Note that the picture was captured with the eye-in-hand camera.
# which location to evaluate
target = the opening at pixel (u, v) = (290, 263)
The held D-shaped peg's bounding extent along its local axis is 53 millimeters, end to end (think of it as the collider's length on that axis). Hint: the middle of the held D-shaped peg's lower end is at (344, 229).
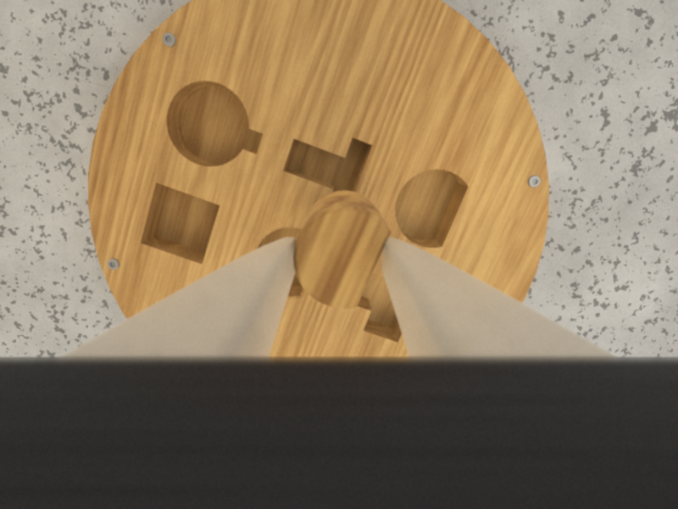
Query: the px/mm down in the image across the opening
1.9
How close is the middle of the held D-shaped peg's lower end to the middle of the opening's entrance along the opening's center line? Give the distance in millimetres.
17 mm
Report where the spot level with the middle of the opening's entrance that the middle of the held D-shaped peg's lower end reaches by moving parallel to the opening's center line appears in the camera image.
(343, 223)
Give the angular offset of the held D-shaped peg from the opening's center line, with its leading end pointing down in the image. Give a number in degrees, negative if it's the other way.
0
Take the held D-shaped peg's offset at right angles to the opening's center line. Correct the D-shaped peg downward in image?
Yes
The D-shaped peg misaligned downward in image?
No
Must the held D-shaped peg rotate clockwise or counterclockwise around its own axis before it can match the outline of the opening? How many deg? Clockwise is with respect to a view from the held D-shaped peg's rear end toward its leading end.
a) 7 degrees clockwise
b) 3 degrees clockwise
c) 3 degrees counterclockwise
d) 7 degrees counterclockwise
c
